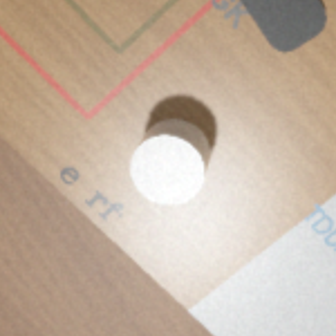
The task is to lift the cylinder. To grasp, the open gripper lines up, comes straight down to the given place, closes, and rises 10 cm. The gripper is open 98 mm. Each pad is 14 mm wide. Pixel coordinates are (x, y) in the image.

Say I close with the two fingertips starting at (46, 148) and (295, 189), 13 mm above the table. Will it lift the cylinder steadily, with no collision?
Yes.
